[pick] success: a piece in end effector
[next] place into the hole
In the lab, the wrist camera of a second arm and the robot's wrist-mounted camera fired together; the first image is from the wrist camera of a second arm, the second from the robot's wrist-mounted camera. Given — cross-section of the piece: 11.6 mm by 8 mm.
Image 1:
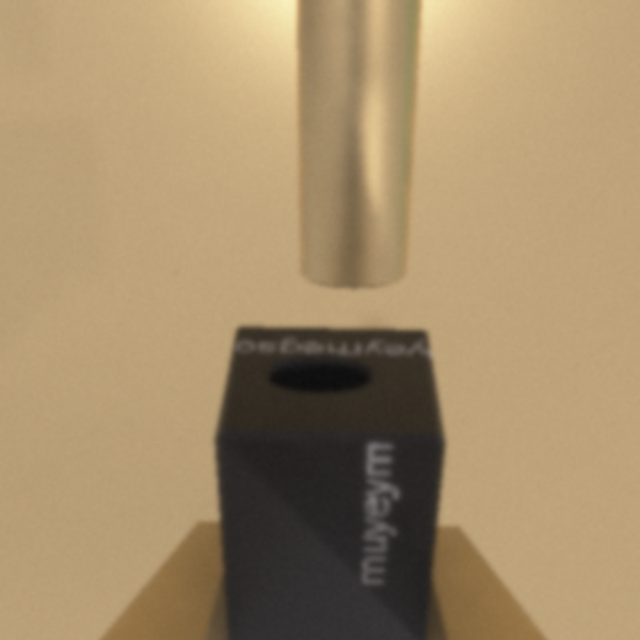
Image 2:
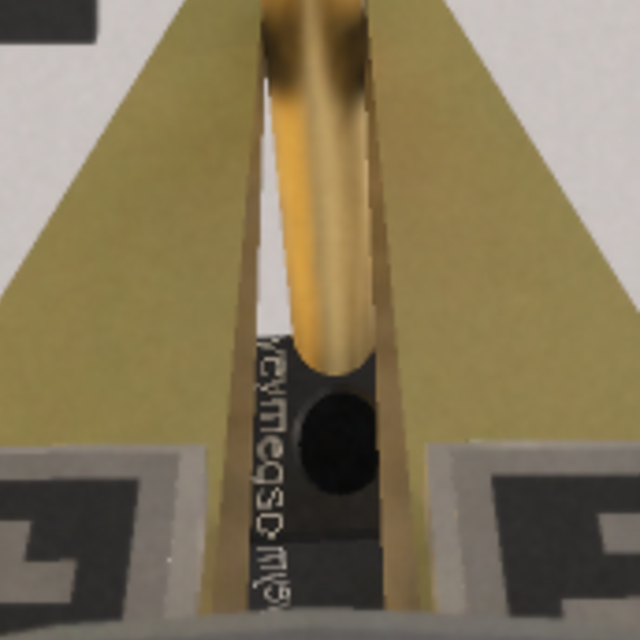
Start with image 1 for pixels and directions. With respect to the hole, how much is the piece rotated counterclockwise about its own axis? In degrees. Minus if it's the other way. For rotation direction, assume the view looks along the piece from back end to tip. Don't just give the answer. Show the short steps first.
Across its tip, its midline runs from (300, 274) to (406, 274)
Matched to the hole, that would run from (300, 273) to (406, 274)
So it's rolled about 2° counterclockwise
Final answer: 2

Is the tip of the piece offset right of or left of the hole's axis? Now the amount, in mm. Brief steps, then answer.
Tip at (353, 274), hole at (319, 373)
Gap along the axis ≈ 12.0 mm
Pushed straight in, it lands at (350, 375)
Its miss has a component of 31.1 px right
Scale that way ≈ 8.67 px/mm
Offset = 31.1 / 8.67 = 3.6 mm
Final answer: right, 3.6 mm

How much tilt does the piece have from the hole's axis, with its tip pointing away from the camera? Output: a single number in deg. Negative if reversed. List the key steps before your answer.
If it were straight, the piece would be seen about 68° from end-on
It's seen about 67° from end-on
Its back end leans 68 - 67 = 1° closer to the camera, so its tip points farther from the camera
Final answer: 1

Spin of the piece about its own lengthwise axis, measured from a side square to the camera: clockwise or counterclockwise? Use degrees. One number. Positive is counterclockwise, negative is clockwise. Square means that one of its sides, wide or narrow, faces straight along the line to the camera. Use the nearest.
3
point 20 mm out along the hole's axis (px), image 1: (320, 198)
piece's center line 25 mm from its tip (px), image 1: (359, 12)
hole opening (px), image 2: (340, 437)
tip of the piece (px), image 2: (334, 327)
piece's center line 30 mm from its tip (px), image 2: (317, 90)
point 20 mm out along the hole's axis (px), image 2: (327, 300)
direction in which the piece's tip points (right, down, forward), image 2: [0.04, 0.77, 0.64]
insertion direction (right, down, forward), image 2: [0.05, 0.77, 0.63]
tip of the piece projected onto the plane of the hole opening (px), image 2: (341, 407)

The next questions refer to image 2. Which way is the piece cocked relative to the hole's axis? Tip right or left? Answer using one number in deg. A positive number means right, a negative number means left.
-1

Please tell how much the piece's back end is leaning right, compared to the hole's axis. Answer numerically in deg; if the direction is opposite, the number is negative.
1
